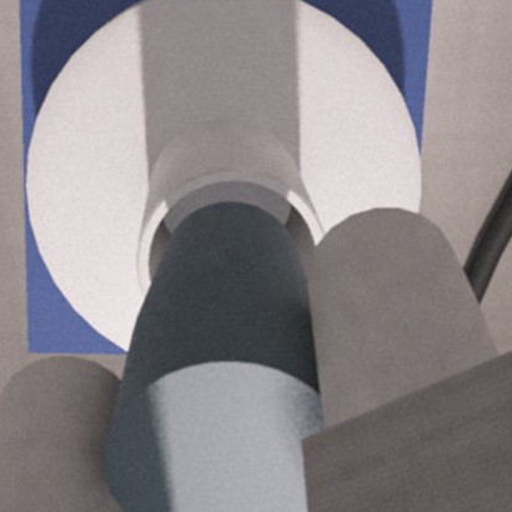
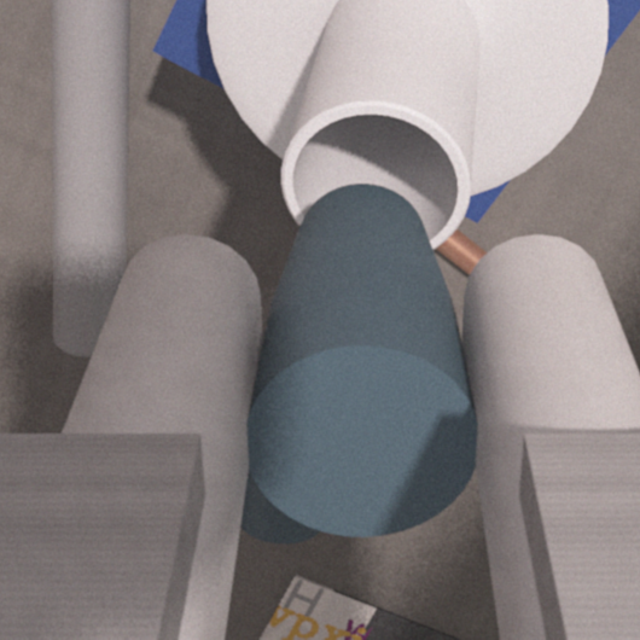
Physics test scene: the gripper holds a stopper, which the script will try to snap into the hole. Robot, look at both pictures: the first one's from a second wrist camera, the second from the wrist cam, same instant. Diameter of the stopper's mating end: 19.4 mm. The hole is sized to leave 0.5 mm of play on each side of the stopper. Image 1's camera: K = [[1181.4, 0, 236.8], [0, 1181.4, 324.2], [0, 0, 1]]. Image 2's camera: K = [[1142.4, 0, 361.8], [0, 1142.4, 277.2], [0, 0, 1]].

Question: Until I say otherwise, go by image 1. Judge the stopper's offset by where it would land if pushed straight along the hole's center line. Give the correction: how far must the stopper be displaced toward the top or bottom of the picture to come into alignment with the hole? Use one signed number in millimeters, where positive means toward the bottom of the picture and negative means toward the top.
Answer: +2 mm
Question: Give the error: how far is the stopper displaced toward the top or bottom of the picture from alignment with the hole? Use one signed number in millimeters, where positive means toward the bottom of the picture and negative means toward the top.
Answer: -2 mm
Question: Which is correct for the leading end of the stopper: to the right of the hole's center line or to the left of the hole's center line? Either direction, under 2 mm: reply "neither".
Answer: neither
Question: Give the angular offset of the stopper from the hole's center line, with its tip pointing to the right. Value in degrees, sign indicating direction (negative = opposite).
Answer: 2
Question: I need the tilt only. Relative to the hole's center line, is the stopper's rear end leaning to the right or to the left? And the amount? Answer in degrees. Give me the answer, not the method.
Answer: left, 2°
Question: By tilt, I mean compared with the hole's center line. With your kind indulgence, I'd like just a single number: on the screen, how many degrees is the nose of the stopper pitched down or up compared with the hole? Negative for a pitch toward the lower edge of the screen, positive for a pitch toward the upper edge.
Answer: +10°
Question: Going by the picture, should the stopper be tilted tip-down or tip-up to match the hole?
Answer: tip-down
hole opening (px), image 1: (233, 264)
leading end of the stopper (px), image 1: (230, 263)
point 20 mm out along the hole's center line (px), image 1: (238, 314)
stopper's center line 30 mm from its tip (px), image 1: (229, 406)
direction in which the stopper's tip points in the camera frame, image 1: [0.00, -0.47, 0.88]
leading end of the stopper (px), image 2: (362, 241)
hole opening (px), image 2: (374, 187)
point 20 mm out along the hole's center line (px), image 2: (356, 286)
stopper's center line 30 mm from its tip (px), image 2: (362, 384)
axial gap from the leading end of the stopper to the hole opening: 8 mm
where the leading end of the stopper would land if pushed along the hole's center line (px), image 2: (369, 203)
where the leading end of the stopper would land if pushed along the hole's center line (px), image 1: (228, 245)
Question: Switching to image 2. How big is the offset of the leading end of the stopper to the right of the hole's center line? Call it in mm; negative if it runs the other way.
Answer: 0
